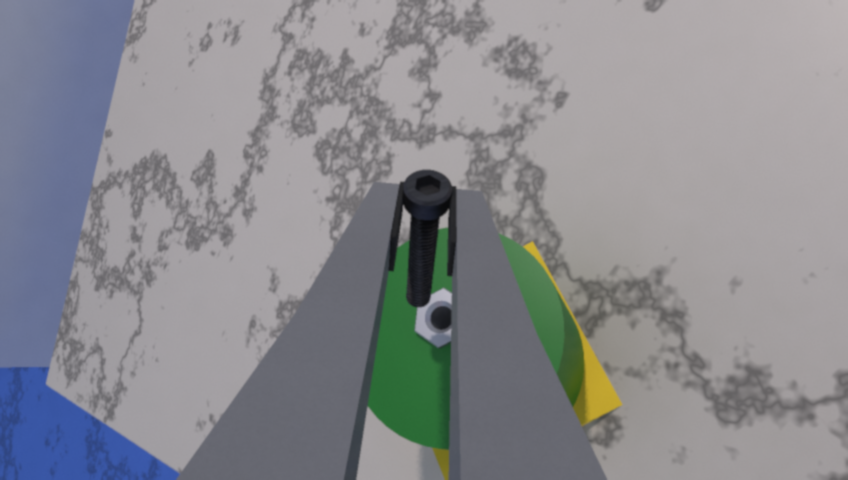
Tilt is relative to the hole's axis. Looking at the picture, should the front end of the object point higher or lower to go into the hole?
higher
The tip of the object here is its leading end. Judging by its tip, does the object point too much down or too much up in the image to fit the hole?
down
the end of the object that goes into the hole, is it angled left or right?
left
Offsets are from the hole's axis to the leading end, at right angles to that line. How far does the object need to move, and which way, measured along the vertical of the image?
1.0 mm toward the bottom
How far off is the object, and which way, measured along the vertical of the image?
1.0 mm toward the top
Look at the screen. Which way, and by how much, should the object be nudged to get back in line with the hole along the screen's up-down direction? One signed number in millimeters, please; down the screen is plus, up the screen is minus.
+1.0 mm
